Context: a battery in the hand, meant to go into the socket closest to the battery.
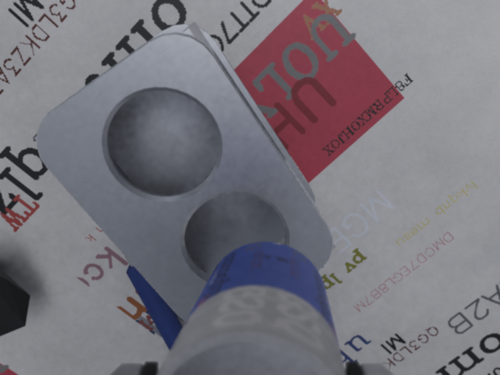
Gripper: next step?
Tilt the battery's tail end 6 degrees right and 16 degrees away from the camera, pivoting on its tip. Move the battery 7.5 mm left and 2.1 mm towards the camera. Then push it straight in.

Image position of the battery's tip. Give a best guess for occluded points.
(265, 300)

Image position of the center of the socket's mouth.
(235, 241)

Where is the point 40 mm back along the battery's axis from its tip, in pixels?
(256, 370)

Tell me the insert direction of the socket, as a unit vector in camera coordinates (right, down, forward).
[-0.06, -0.38, 0.92]

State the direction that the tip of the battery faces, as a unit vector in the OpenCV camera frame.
[0.07, -0.11, 0.99]

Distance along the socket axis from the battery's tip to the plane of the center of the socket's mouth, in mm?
30.9 mm

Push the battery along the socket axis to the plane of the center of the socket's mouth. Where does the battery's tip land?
(258, 245)

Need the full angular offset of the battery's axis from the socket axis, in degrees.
17 degrees
